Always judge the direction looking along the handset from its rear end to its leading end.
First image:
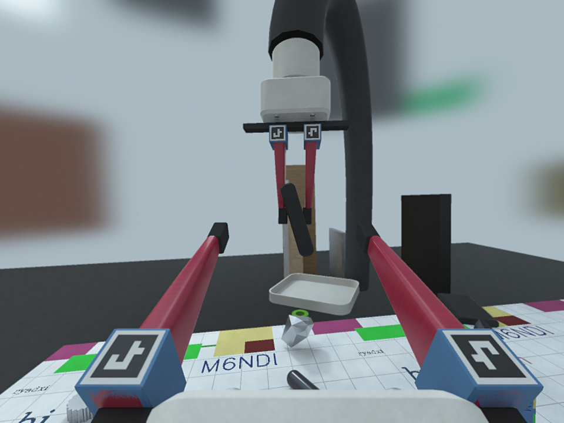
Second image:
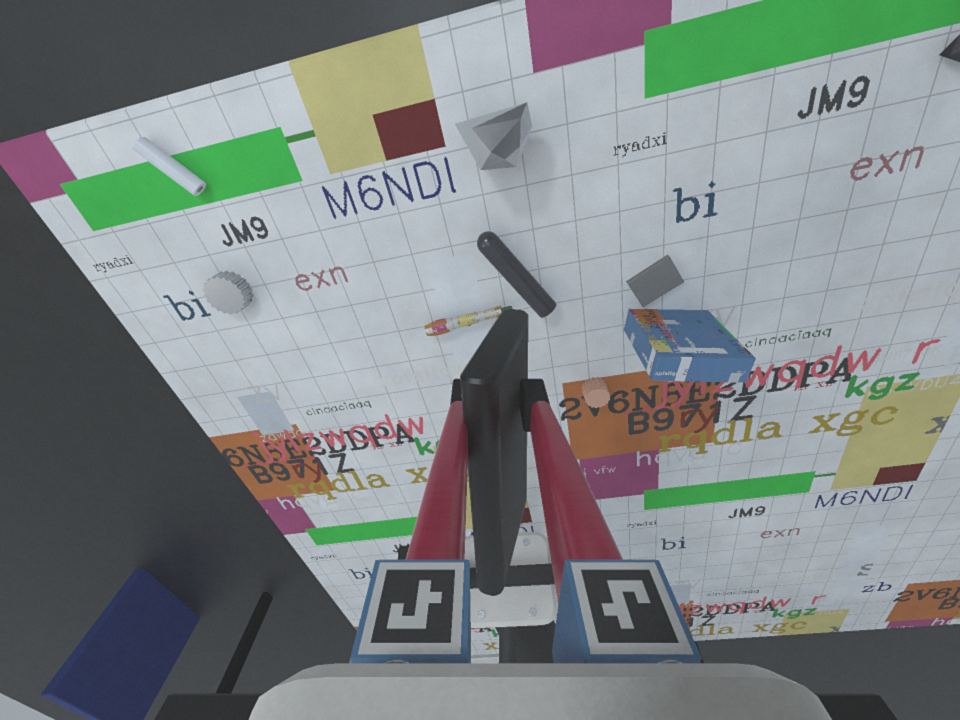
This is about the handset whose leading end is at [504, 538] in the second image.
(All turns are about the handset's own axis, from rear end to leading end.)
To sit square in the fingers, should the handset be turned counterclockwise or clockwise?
Counterclockwise
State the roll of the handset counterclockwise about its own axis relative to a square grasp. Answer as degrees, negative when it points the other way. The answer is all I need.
-17
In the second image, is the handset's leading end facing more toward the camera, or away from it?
Away
